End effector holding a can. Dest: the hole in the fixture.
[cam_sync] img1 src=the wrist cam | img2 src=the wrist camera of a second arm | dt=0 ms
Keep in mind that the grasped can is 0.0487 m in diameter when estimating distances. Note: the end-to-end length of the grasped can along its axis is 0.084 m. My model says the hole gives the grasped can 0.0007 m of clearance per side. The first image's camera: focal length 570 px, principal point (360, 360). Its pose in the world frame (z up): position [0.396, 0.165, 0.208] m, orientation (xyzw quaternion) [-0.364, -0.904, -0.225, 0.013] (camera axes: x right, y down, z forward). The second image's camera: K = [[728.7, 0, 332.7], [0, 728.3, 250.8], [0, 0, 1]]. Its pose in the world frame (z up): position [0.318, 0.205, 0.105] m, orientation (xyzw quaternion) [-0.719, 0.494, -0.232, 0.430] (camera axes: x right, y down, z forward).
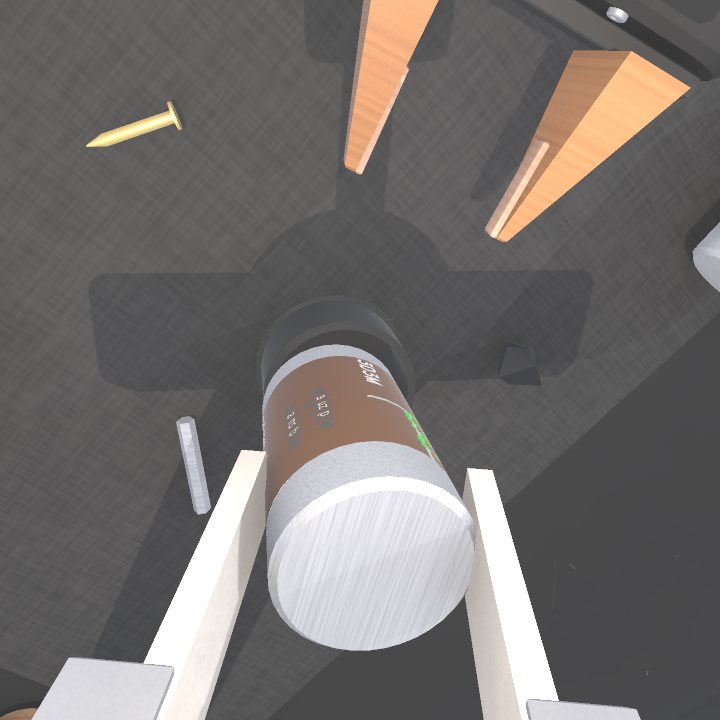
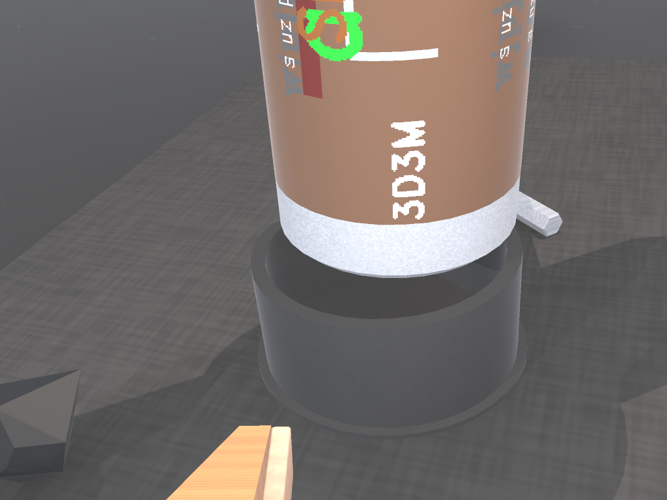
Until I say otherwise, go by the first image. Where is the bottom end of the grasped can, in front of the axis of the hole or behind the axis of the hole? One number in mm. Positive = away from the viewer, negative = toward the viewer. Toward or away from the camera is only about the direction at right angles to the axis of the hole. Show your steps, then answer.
The first image: leading end at (331, 406), hole at (341, 394)
The second image: leading end at (396, 216), hole at (384, 246)
Let g be the gap along the axis, d the offset away from the first image's camera, and s the offset to the right in the first image
s ≈ -4.9 mm
In the first image it looks 2.9 mm out along the axis: 0.48 g + 0.88 d + 0.02 s = 2.9
In the second image it looks 6.0 mm out along the axis: 0.85 g + 0.39 d - 0.34 s = 6.0
Solving: g = 4.7 mm, d = 0.8 mm
=> 0.8

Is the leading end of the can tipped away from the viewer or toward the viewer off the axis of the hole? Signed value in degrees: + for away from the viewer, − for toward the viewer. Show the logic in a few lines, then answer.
If it were straight, the can would be seen about 29° from end-on
It's seen about 27° from end-on
Its tail end leans 29 - 27 = 2° toward the viewer, so its leading end points away from the viewer
=> 2

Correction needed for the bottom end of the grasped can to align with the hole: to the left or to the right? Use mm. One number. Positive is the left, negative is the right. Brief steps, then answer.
Leading end at (331, 406), hole at (341, 394)
Gap along the axis ≈ 4.6 mm
Pushed straight in, it lands at (329, 400)
Its miss has a component of 13.3 px to the left
Scale that way ≈ 2.75 px/mm
Offset = 13.3 / 2.75 = 4.8 mm
=> -4.8
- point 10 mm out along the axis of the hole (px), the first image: (345, 407)
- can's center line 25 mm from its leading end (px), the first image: (341, 441)
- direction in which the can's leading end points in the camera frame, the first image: [-0.17, -0.37, 0.91]
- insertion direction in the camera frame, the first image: [-0.19, -0.40, 0.90]
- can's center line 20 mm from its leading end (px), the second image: (395, 128)
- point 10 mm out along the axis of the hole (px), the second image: (381, 203)
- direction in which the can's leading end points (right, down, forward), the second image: [0.06, 0.84, 0.54]
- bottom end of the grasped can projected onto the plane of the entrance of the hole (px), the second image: (397, 235)
